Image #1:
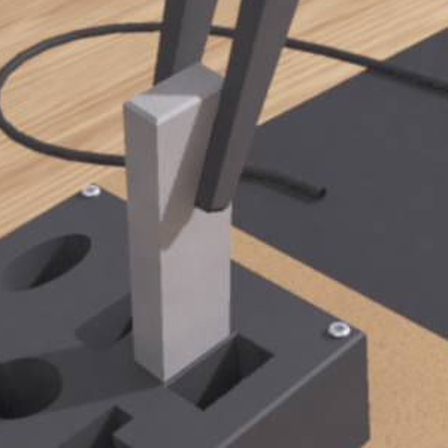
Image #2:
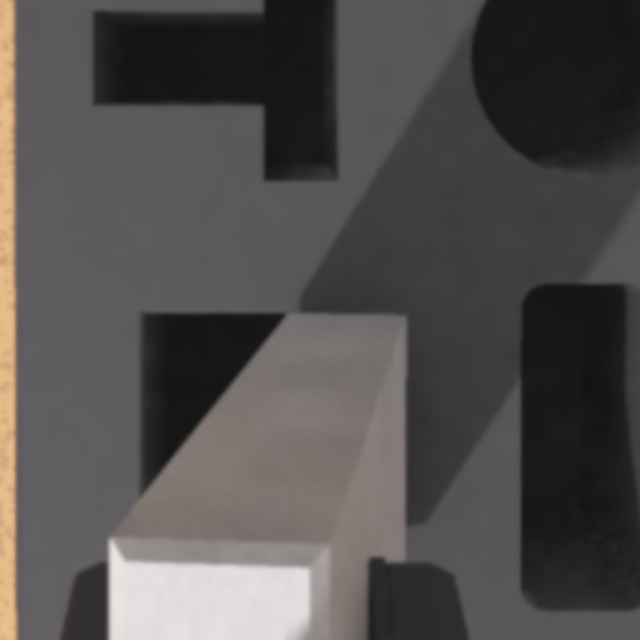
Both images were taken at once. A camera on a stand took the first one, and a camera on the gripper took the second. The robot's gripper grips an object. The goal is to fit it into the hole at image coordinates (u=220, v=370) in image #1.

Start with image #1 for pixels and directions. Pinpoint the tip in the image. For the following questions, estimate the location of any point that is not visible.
(182, 349)
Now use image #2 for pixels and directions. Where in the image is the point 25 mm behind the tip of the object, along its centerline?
(325, 492)
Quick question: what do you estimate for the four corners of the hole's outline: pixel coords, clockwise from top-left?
(143, 312), (287, 312), (287, 582), (144, 582)
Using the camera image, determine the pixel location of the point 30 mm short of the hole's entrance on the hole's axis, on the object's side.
(206, 517)
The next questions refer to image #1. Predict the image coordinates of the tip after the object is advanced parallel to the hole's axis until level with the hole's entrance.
(182, 352)
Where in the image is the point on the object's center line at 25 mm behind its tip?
(181, 285)
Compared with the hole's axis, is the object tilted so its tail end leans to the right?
Yes
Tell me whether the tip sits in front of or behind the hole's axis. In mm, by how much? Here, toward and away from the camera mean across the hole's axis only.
Behind, 9.4 mm
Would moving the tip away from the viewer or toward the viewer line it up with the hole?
Toward
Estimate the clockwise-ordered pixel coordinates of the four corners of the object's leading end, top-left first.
(140, 362), (199, 320), (223, 338), (164, 380)
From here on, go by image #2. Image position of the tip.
(347, 434)
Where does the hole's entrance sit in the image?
(215, 447)
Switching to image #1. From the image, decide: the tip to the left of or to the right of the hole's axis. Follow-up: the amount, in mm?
Left, 9.6 mm
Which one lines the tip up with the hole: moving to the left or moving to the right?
Right
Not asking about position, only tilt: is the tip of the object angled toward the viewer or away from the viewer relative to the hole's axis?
Away
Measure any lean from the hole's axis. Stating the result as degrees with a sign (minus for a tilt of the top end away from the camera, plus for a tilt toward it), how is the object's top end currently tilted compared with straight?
+5°
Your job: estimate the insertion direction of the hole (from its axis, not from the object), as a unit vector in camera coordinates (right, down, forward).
[0.05, 0.81, 0.59]
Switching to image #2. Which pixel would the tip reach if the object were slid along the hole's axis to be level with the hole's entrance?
(347, 432)
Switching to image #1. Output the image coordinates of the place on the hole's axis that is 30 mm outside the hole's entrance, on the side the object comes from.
(210, 285)
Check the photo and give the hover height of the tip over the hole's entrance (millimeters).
0.9 mm
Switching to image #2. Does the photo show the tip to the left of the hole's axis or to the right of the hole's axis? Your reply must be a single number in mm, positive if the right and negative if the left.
13.4
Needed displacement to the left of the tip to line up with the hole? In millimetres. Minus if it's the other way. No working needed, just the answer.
13.4
